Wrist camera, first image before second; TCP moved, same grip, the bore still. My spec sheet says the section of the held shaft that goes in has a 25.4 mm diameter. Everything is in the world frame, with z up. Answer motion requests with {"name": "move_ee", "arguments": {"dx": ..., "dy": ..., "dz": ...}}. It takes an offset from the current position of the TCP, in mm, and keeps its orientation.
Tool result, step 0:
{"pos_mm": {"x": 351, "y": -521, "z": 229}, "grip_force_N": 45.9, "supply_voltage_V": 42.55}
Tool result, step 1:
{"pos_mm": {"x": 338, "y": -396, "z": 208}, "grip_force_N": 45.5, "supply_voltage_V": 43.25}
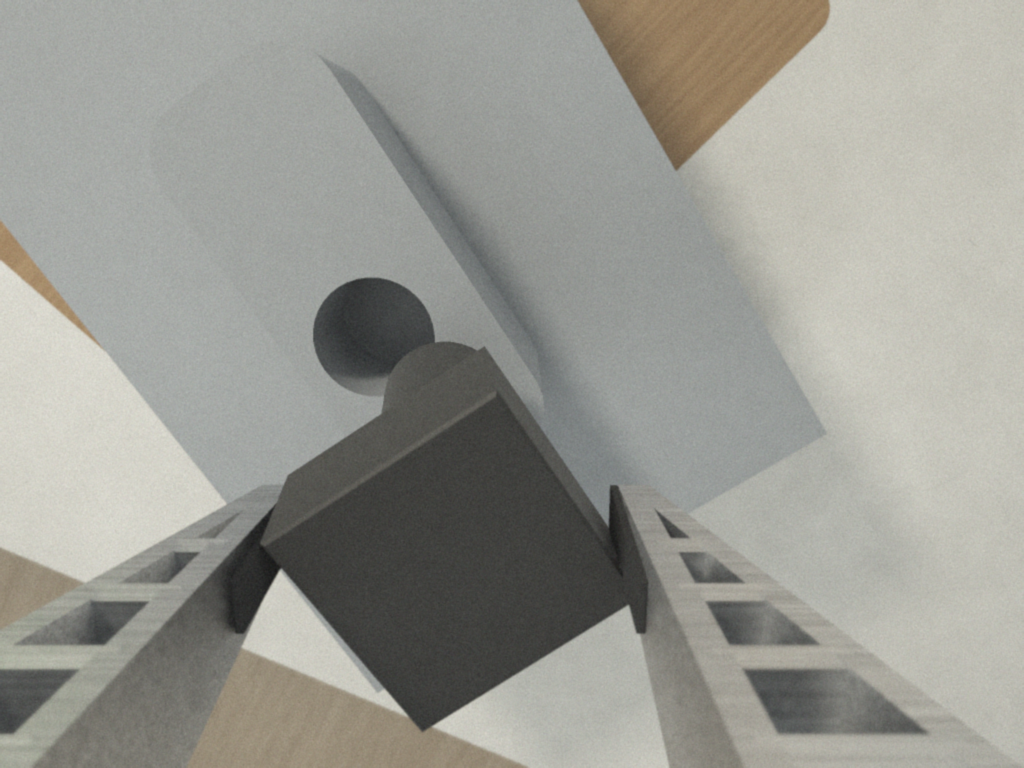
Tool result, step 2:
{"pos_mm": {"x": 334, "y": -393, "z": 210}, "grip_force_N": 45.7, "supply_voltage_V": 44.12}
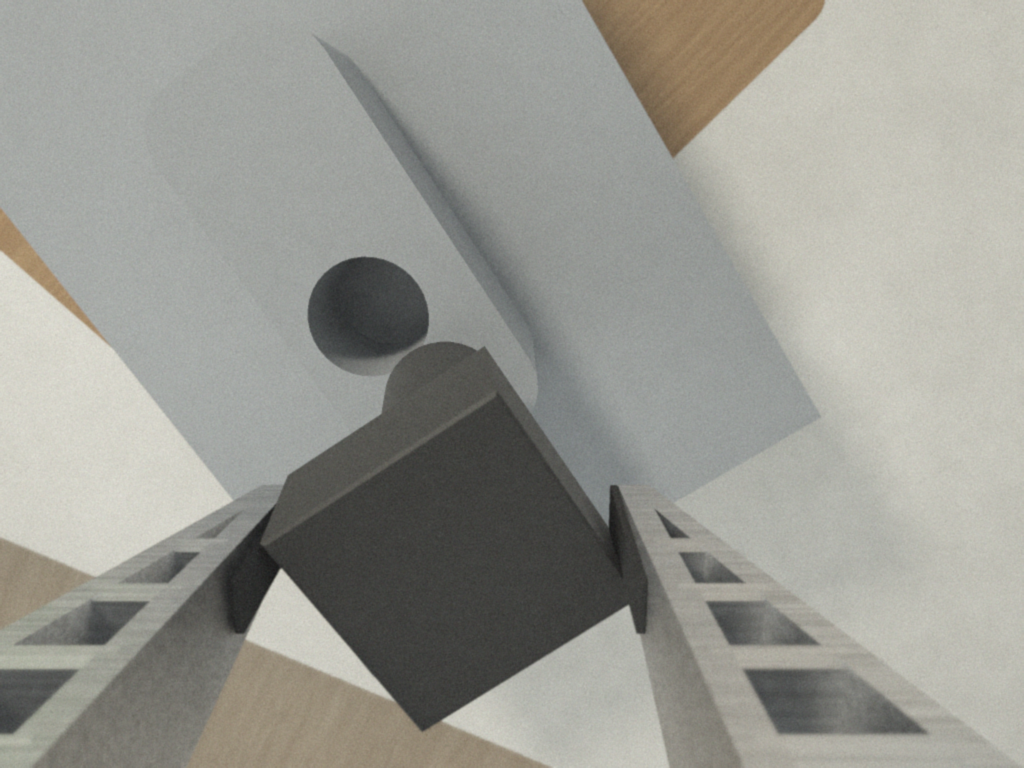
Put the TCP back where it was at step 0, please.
{"name": "move_ee", "arguments": {"dx": 17, "dy": -128, "dz": 19}}

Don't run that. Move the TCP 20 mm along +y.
{"name": "move_ee", "arguments": {"dx": 0, "dy": 20, "dz": 0}}
